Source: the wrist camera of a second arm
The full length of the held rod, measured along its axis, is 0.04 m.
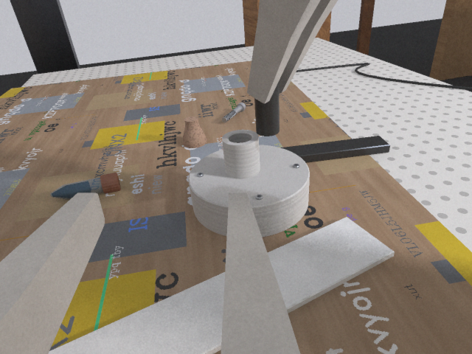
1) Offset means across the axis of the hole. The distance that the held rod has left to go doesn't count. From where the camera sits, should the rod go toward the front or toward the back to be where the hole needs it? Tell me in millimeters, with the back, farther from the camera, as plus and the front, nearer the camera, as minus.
+2.3 mm
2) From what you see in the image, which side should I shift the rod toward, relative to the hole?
The left
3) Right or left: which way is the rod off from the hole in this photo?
It's off to the right.
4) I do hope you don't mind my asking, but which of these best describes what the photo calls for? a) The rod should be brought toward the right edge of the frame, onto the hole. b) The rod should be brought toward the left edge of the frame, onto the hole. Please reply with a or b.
b
